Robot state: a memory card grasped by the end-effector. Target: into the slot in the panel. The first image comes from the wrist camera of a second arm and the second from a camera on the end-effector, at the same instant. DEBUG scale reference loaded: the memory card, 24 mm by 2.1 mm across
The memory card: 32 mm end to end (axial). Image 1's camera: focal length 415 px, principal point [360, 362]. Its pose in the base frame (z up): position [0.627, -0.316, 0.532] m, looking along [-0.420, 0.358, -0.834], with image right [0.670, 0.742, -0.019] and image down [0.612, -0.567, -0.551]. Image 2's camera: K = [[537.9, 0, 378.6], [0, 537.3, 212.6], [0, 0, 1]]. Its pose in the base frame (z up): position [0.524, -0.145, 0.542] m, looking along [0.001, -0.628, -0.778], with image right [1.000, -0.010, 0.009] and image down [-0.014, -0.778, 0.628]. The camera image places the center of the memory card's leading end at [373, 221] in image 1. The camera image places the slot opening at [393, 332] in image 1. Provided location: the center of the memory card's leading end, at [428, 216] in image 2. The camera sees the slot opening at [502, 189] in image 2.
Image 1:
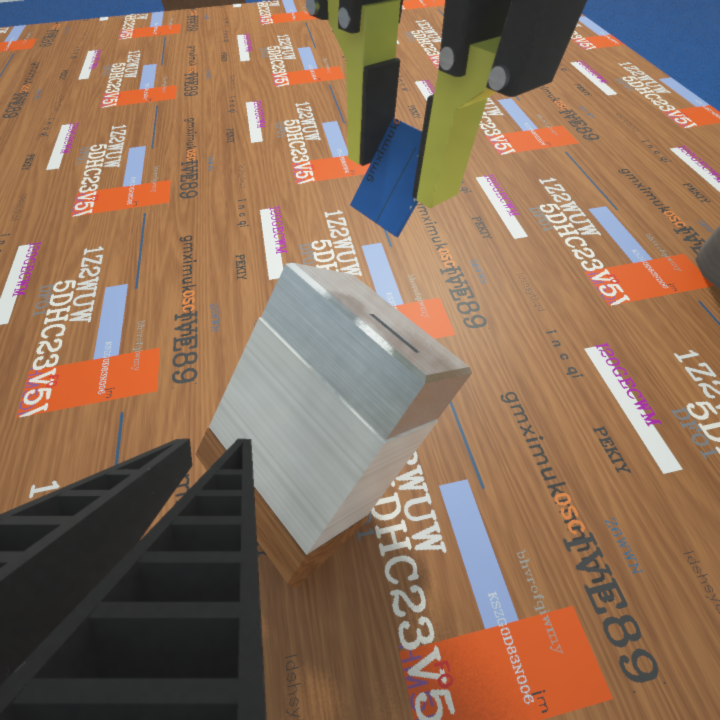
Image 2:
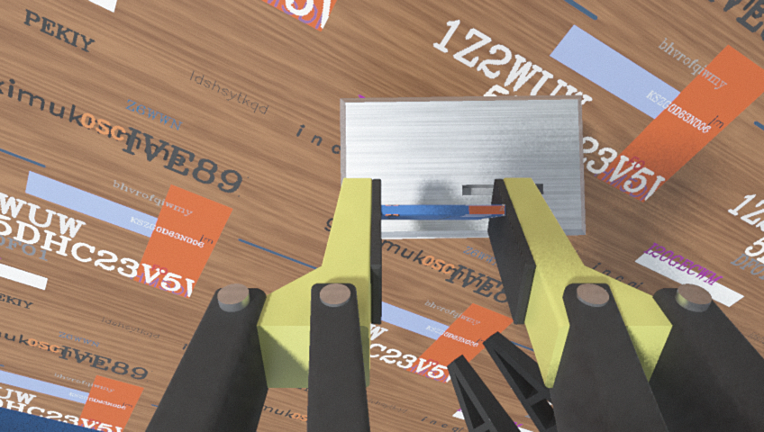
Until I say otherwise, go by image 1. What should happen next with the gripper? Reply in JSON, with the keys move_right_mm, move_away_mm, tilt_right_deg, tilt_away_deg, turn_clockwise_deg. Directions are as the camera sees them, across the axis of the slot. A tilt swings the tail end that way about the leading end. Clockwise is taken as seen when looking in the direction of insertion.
{"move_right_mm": 27.0, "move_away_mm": -5.4, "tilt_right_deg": 0, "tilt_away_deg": 0, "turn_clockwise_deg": -1}
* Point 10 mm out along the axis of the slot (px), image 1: [407, 310]
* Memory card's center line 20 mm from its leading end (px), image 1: [401, 166]
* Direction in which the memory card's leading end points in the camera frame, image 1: [-0.48, 0.79, 0.39]
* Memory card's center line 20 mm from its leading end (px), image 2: [436, 212]
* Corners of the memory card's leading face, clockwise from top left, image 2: [380, 212], [475, 212], [475, 220], [380, 220]
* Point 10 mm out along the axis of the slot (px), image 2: [510, 186]
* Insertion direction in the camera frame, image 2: [0.00, 0.04, 1.00]
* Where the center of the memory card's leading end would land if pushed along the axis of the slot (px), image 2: [419, 219]
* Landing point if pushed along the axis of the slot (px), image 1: [334, 293]
